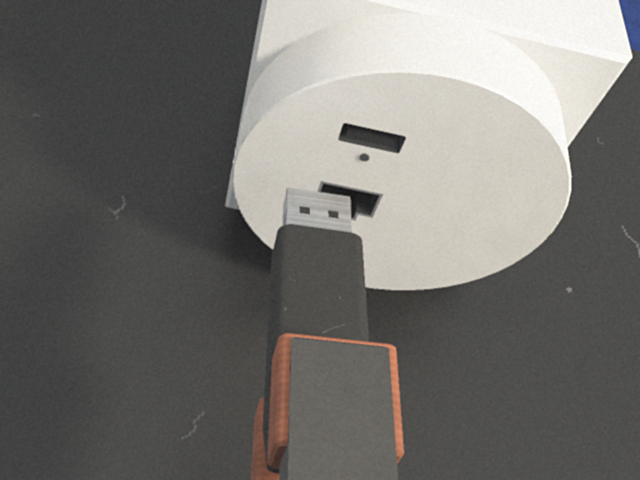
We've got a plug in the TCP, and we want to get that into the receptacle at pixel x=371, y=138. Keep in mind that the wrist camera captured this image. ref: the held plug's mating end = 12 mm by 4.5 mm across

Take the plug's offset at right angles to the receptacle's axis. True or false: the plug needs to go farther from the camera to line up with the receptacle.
False
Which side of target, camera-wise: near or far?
Far.
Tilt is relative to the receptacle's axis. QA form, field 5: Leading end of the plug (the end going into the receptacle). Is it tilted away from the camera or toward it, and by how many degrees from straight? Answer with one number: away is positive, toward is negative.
8°
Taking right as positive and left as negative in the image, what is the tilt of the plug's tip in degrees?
-5°
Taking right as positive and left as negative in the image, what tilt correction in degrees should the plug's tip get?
5°
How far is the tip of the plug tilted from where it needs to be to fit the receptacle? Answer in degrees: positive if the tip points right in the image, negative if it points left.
-5°
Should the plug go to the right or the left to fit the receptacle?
It should go to the right.
